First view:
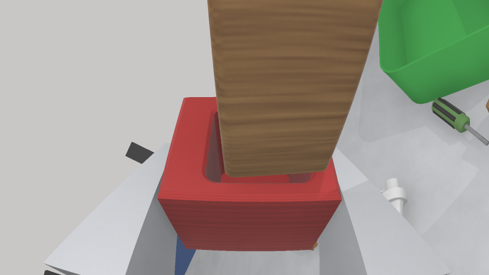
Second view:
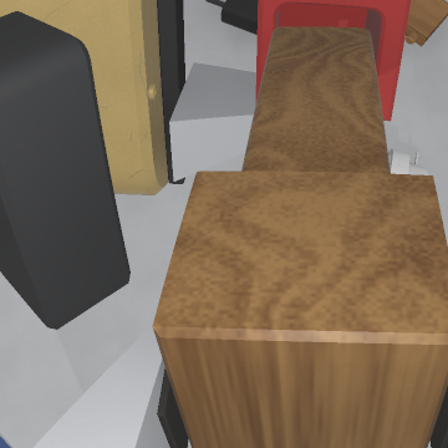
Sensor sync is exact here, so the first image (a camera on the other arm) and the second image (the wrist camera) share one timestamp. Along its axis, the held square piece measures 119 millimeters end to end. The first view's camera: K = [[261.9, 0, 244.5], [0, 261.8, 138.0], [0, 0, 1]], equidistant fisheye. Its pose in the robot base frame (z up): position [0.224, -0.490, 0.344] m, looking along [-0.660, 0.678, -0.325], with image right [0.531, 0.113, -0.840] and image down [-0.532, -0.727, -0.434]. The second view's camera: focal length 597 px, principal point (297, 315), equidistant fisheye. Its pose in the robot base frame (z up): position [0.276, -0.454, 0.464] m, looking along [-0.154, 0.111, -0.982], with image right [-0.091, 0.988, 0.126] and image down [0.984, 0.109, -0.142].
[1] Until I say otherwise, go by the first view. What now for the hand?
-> Tilt the held square piece's back end 2 degrees farther from the camera, pivoting on its leading end. Twist it 4 degrees clockwise, as seen from its back end. Move the held square piece 4 mm left and 1 mm farther from the camera. Then push it straight in.
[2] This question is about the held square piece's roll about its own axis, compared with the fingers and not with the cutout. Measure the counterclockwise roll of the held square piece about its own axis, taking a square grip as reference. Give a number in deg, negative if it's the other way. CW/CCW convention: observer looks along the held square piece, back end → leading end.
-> 0
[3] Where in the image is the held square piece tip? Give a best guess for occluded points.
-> (271, 137)
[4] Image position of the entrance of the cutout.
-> (258, 139)
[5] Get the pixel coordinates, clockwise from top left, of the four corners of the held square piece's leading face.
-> (227, 109), (304, 106), (323, 170), (229, 176)
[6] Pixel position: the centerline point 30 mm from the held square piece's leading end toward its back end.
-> (280, 48)
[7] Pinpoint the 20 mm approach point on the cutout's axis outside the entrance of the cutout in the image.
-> (261, 86)
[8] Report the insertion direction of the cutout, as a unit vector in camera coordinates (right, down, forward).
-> [0.00, 0.68, 0.73]
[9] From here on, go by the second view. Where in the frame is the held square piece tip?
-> (321, 68)
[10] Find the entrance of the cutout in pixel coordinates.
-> (326, 54)
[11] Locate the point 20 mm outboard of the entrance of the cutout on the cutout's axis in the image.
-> (329, 83)
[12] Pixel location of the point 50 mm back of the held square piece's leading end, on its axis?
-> (318, 159)
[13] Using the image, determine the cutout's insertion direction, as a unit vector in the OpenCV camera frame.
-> [0.01, -0.75, 0.66]
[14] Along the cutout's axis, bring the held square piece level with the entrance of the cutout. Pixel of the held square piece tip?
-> (321, 65)
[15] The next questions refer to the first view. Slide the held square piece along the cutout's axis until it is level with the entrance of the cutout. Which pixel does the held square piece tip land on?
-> (271, 142)
